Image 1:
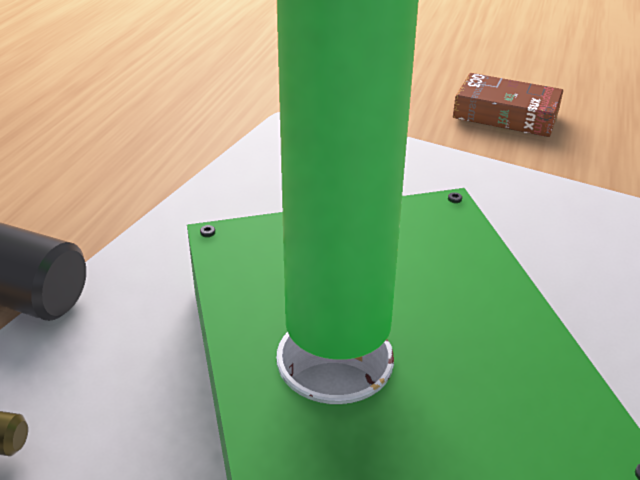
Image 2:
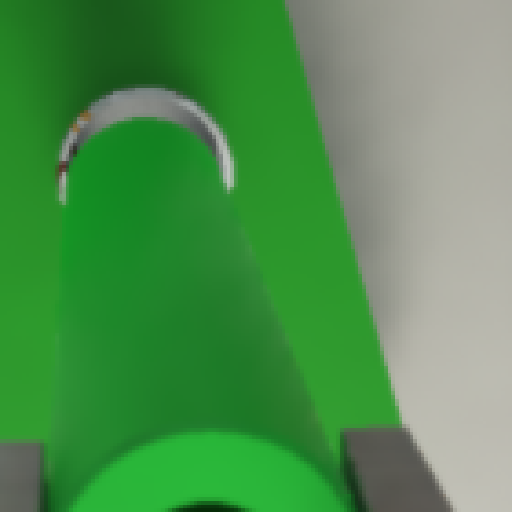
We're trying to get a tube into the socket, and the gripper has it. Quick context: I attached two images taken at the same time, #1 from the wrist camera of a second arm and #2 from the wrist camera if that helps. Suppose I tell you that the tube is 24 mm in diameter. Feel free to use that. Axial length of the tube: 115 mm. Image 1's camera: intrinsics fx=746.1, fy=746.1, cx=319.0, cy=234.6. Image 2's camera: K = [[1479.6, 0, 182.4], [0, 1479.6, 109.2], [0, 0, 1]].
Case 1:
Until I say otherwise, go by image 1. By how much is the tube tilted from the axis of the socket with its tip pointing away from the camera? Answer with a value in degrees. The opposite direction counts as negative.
-1
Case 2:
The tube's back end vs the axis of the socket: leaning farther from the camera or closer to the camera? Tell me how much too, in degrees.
Farther, 1 degree
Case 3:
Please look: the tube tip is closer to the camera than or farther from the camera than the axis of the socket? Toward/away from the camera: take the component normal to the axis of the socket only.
Farther
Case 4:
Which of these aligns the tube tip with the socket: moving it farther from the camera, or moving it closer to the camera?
Closer
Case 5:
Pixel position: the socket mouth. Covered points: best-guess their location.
(335, 354)
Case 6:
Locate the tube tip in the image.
(338, 321)
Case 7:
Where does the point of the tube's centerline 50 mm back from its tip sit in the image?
(343, 123)
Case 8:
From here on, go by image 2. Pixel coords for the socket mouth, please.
(145, 175)
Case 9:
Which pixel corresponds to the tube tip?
(144, 195)
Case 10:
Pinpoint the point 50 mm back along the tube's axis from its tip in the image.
(161, 300)
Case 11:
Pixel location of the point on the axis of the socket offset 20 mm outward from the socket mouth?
(150, 205)
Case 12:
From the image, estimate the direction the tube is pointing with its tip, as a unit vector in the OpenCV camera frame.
[-0.06, -0.19, 0.98]
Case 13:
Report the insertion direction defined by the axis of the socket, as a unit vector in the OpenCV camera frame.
[-0.06, -0.17, 0.98]
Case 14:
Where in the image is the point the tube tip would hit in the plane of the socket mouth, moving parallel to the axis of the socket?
(142, 182)
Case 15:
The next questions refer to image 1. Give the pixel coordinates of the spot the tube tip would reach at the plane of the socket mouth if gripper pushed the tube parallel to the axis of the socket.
(337, 350)
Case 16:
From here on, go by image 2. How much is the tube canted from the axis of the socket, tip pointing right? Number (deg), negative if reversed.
0
